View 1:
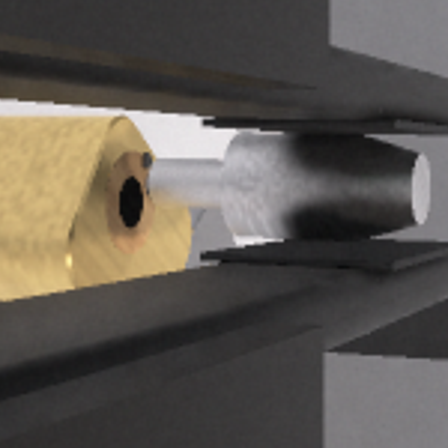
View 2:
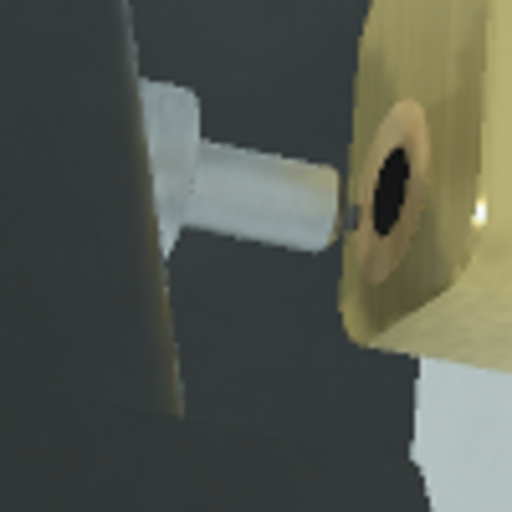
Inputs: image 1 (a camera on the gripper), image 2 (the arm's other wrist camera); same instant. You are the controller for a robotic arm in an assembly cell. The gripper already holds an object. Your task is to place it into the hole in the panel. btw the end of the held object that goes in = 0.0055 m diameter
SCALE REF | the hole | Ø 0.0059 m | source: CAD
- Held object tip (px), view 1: [153, 182]
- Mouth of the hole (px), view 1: [131, 202]
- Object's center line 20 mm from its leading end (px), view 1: [319, 186]
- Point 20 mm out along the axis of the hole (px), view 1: [293, 208]
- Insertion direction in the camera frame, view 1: [-0.96, -0.02, 0.26]
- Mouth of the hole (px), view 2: [390, 191]
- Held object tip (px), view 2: [335, 212]
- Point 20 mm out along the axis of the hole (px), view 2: [86, 127]
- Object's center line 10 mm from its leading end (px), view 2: [184, 181]
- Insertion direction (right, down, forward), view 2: [0.97, 0.20, 0.14]
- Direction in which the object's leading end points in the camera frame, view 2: [0.97, 0.20, 0.14]
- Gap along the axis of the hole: 3 mm
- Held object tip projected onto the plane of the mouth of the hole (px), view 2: [377, 221]
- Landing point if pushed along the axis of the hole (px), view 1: [130, 181]

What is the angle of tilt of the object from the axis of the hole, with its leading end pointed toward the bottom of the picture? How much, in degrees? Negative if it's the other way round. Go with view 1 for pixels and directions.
0
